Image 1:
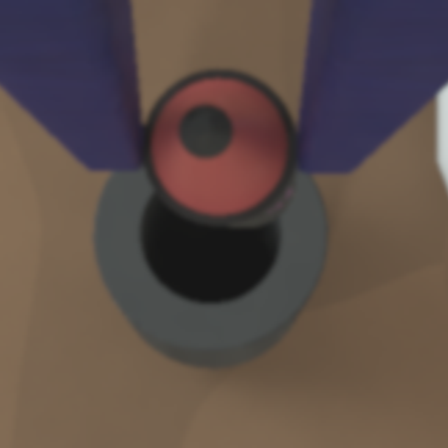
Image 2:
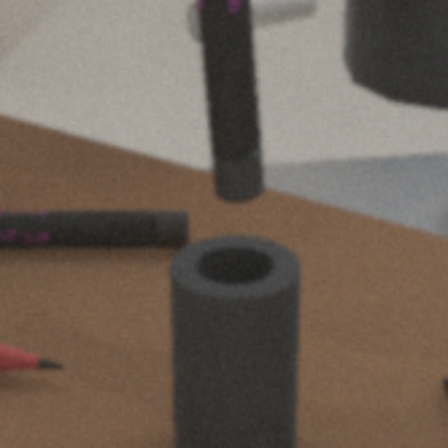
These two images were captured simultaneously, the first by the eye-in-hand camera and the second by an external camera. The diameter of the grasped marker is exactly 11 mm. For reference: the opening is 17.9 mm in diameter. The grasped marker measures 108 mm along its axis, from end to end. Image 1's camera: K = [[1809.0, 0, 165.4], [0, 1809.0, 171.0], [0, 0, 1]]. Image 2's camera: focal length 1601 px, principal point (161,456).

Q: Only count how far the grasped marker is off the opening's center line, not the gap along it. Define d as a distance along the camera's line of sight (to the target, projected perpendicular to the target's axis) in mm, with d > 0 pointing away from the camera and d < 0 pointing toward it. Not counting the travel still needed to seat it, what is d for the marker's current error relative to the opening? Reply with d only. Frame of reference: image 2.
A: -6

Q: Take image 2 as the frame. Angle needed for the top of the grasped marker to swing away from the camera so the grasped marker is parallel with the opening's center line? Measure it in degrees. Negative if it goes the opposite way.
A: -5

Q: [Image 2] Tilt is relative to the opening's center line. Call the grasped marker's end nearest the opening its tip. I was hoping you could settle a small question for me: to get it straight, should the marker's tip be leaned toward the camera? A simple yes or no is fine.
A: No

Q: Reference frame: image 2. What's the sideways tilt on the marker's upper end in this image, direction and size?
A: Left, 5°

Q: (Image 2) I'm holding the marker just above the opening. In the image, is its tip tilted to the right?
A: Yes
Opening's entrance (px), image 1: (210,233)
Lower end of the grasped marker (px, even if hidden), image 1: (248,179)
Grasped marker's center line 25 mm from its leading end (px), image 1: (242,172)
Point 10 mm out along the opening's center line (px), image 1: (210,223)
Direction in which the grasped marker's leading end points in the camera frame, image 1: [0.07, 0.03, 1.00]
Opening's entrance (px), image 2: (235,265)
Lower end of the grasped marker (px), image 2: (240,195)
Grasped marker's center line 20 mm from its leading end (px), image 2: (232,105)
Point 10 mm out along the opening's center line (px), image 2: (235,225)
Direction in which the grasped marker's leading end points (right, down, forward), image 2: [0.11, 0.86, 0.50]
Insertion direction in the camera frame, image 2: [0.03, 0.81, 0.58]
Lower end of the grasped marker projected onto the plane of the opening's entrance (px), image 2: (240,277)
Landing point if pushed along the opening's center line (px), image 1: (245,202)
